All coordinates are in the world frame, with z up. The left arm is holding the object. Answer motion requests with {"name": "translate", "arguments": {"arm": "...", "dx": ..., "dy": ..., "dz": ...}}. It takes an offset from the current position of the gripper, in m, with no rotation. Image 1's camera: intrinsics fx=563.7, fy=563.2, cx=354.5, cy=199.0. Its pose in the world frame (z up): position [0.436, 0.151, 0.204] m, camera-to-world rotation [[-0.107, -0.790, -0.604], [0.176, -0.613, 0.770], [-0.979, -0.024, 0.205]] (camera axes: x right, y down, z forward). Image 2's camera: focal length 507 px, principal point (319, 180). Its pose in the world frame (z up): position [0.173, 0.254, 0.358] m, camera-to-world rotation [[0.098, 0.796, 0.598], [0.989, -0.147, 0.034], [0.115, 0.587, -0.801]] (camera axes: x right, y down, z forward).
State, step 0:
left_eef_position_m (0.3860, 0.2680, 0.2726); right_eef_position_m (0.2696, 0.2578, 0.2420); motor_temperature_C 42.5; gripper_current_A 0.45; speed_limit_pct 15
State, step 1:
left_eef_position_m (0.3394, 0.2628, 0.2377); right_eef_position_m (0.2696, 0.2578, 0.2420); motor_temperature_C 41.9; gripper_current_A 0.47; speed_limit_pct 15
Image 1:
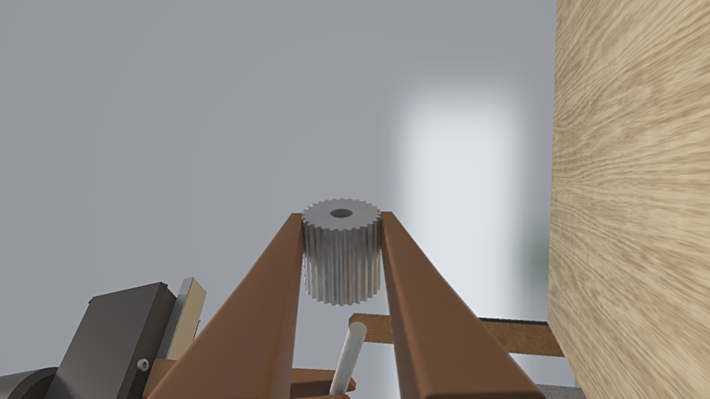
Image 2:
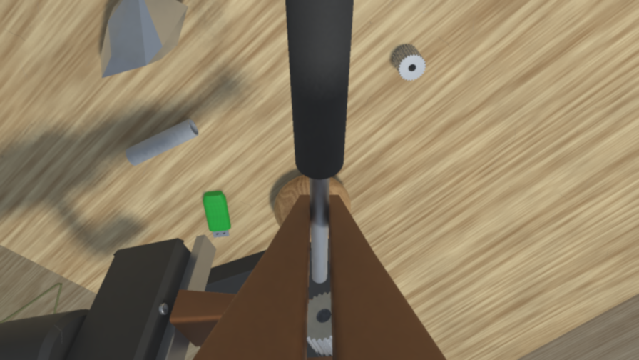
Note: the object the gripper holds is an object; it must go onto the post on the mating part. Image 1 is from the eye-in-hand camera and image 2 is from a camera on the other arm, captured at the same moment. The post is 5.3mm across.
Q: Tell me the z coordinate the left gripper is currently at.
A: 0.2377

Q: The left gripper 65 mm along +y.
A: {"name": "translate", "arguments": {"arm": "left", "dx": 0.0000, "dy": 0.0650, "dz": 0.0000}}

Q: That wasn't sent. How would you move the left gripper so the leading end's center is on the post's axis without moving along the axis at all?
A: {"name": "translate", "arguments": {"arm": "left", "dx": -0.0023, "dy": -0.0005, "dz": -0.0073}}

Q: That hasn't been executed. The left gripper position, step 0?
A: (0.3860, 0.2680, 0.2726)
